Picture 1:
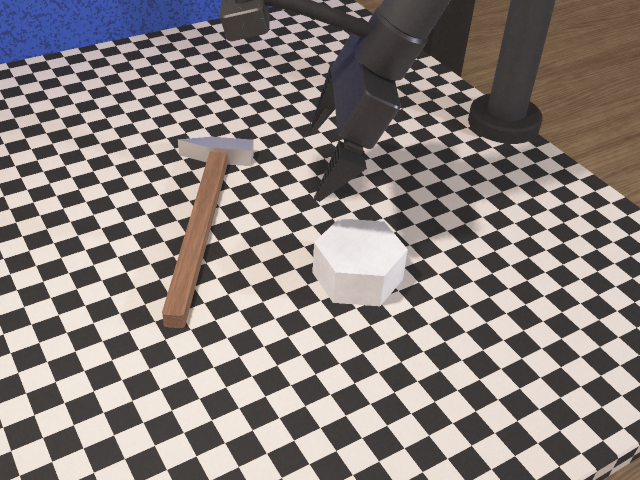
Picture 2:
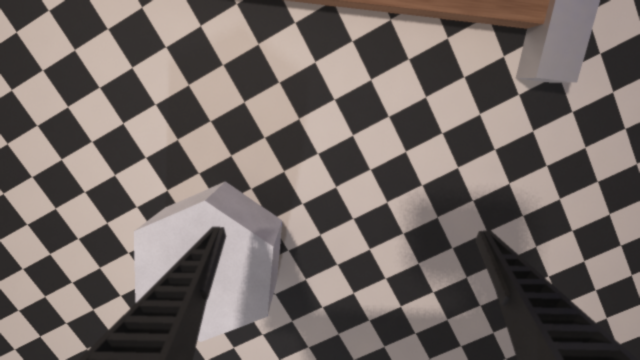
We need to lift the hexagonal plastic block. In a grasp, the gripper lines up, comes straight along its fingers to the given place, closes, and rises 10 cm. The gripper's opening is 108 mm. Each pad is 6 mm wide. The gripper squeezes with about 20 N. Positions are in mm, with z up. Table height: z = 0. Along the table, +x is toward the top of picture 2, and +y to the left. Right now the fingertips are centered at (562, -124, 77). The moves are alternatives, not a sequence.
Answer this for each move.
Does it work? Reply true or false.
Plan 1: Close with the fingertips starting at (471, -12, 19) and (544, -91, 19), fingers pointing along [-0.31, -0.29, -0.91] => true
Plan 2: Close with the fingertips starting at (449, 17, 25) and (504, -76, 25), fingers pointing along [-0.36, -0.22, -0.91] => false
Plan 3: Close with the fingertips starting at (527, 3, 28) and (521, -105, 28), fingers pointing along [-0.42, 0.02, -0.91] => true
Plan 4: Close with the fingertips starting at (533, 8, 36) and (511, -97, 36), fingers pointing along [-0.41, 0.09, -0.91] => true
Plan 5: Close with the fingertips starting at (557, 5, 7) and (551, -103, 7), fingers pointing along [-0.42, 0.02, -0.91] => false
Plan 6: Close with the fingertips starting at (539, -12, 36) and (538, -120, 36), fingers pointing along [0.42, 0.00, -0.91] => false
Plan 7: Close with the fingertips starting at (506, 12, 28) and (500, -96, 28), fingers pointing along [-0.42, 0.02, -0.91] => true
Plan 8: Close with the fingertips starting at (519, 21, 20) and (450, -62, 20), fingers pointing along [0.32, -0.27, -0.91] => false
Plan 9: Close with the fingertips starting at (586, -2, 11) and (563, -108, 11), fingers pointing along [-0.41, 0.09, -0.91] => false
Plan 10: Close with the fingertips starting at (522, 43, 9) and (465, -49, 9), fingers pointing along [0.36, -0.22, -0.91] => false
